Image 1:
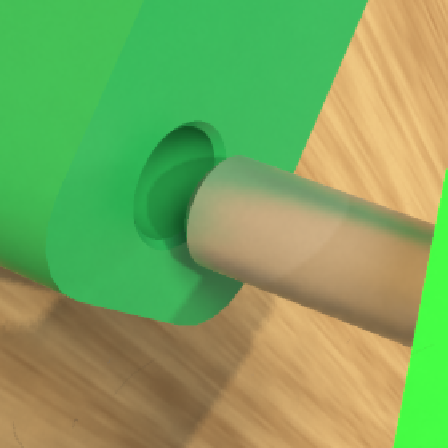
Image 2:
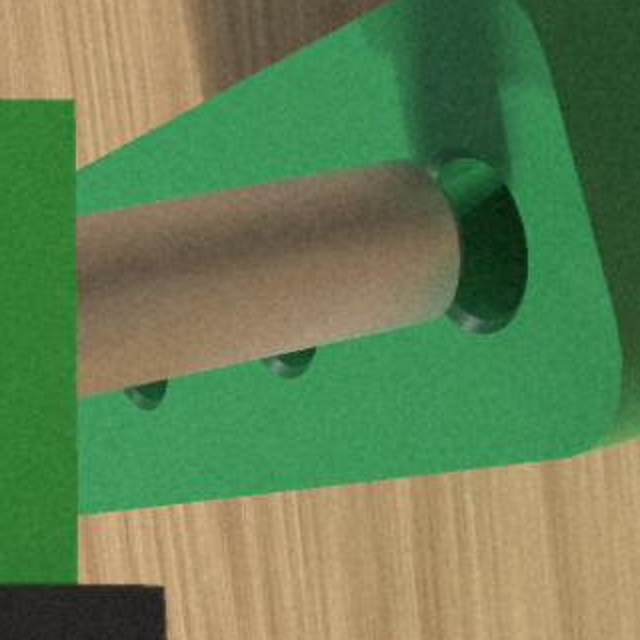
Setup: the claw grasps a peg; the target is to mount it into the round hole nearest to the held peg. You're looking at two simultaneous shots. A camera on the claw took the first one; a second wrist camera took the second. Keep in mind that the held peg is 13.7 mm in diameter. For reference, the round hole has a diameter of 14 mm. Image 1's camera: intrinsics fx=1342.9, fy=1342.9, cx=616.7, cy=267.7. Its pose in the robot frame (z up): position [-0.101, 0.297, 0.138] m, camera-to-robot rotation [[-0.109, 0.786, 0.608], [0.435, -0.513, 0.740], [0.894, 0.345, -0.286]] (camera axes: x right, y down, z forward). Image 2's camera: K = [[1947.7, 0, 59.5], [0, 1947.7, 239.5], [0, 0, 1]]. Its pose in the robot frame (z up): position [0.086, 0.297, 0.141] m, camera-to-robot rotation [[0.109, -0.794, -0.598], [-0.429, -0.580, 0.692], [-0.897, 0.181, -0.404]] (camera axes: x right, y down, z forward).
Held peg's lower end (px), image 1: (215, 208)
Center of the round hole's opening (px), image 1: (181, 186)
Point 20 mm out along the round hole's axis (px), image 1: (324, 244)
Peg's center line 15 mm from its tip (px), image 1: (325, 249)
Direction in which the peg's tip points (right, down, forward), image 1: [-0.91, -0.32, 0.27]
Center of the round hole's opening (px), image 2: (467, 241)
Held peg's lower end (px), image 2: (425, 237)
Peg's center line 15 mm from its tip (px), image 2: (266, 268)
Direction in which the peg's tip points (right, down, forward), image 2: [0.91, -0.17, 0.38]
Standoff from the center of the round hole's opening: 4.6 mm
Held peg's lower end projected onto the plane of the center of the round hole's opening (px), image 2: (469, 227)
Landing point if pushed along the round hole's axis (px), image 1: (183, 195)

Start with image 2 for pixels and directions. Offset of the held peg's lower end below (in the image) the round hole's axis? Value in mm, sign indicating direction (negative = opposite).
-1.1

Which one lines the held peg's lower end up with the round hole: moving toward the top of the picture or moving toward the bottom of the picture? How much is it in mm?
Down, 1.1 mm

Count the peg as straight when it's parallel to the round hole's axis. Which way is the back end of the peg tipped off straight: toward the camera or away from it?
The back end is tipped away from the camera.

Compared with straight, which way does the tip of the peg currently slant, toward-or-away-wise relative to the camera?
Toward the camera

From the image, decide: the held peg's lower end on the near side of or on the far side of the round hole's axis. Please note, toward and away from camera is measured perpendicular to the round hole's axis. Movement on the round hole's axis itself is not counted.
Near side

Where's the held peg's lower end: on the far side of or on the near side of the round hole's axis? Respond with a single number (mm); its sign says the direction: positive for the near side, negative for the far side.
+0.8

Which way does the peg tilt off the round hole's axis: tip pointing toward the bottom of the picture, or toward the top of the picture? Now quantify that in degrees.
Down, 1°

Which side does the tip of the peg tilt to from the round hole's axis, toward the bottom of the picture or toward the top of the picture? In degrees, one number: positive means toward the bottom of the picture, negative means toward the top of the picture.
+1
